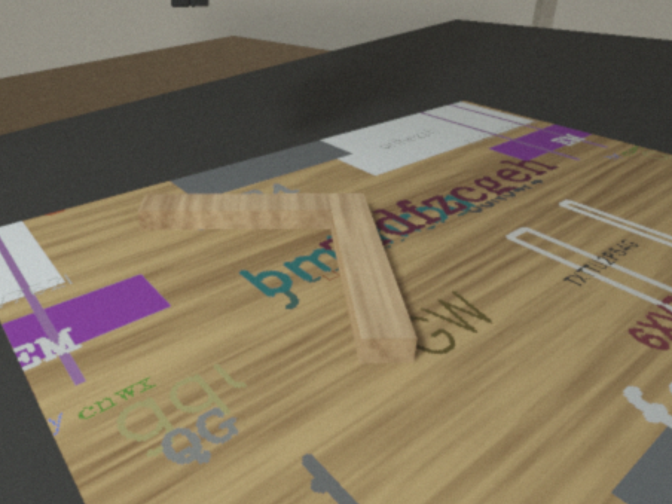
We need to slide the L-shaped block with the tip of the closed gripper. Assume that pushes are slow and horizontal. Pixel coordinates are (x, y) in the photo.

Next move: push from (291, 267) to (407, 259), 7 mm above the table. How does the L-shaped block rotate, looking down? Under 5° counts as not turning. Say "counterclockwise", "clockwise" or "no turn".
counterclockwise

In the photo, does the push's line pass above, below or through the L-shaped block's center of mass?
Below it
